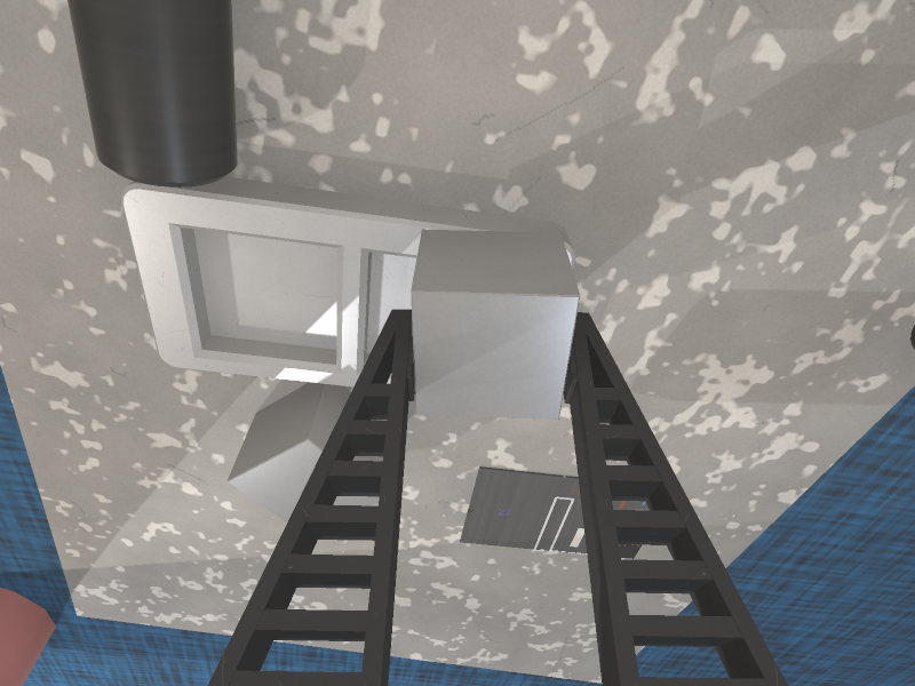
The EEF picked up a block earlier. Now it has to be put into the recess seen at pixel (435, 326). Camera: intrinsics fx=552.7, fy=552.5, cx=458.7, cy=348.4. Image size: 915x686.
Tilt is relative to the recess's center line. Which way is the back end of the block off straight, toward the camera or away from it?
Toward the camera, by 2°.

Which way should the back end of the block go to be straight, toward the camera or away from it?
Away from the camera, by 2°.

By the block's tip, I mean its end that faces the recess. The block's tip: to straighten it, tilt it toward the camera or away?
Toward, by 2°.

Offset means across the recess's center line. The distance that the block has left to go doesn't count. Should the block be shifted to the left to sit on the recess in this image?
Yes

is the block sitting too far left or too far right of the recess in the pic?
too far right

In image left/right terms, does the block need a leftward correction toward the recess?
Yes

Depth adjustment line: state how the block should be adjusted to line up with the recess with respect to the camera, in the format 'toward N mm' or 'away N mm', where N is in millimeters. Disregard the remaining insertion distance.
away 15 mm

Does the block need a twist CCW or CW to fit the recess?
It needs a 7° twist CW.

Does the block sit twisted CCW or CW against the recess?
It sits twisted 7° CCW.
